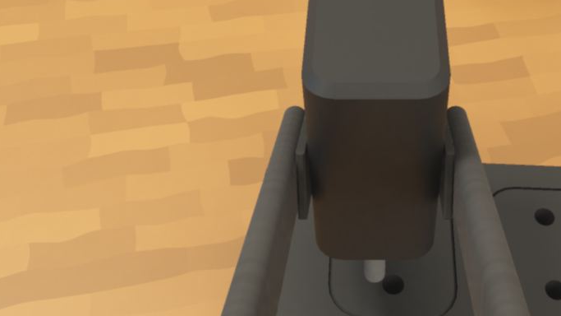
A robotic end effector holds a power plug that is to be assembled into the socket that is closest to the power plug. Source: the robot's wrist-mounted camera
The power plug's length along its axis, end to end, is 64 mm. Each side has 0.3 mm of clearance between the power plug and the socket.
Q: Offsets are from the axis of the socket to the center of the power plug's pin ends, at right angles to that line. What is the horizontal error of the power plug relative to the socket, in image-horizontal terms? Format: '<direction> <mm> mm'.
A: left 4 mm
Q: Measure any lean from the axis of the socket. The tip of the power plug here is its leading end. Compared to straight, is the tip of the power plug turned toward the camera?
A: Yes
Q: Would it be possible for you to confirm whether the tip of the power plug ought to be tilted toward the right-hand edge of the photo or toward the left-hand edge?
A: It ought to be tilted toward the left-hand edge.
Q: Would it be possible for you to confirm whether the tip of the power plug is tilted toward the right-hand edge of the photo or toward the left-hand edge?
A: It is tilted toward the right-hand edge.
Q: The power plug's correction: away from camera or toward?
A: Away from the camera.
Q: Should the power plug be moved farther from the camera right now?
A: Yes
